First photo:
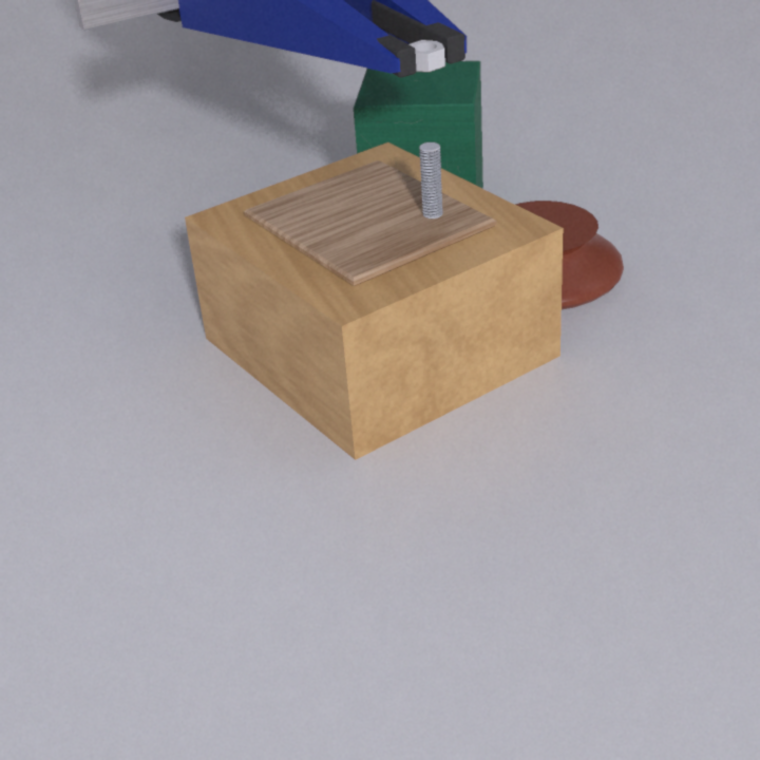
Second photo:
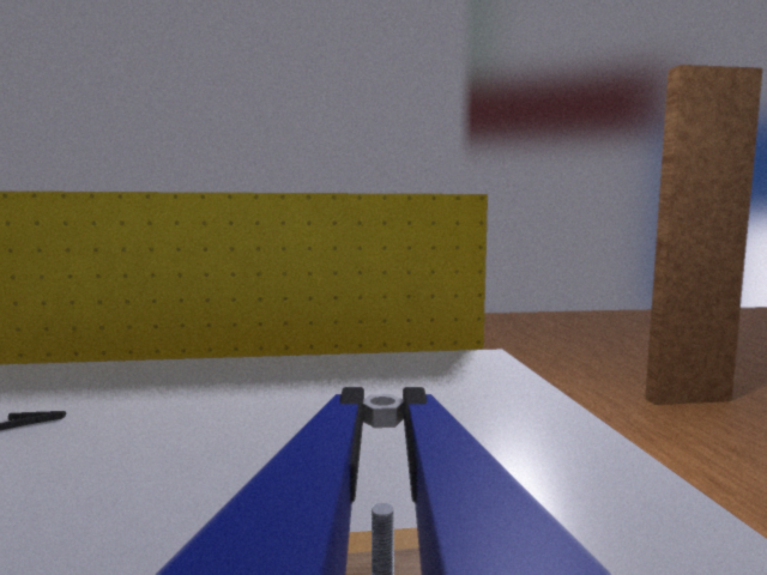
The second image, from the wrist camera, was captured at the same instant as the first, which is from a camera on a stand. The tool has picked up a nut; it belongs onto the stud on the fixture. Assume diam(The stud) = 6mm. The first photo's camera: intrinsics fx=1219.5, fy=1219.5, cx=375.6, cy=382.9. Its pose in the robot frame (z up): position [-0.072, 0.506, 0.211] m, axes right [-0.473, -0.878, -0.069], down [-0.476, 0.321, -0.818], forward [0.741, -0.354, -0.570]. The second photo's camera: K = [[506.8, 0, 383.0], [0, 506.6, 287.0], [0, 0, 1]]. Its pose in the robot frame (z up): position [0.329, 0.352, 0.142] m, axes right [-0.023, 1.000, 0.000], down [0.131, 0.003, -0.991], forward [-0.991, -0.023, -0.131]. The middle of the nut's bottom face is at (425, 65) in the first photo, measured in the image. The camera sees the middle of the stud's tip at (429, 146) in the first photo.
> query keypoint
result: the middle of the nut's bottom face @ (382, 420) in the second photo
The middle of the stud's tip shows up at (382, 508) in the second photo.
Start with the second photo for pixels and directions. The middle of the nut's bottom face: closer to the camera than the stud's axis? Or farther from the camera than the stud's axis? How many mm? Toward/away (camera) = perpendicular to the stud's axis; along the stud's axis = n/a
0.0 mm
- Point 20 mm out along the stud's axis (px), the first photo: (426, 78)
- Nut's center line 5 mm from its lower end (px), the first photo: (424, 47)
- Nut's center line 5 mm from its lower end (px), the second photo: (382, 401)
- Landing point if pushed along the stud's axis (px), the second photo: (382, 508)
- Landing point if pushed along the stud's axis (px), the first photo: (429, 146)
